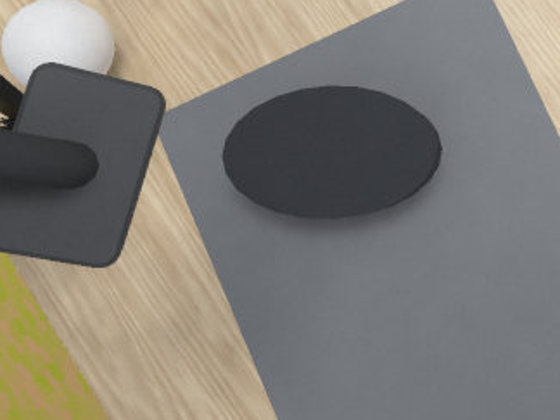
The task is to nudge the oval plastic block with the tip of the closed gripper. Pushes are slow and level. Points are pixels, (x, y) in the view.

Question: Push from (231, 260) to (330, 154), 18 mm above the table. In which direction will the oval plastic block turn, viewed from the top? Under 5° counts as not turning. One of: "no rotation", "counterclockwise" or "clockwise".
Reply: no rotation
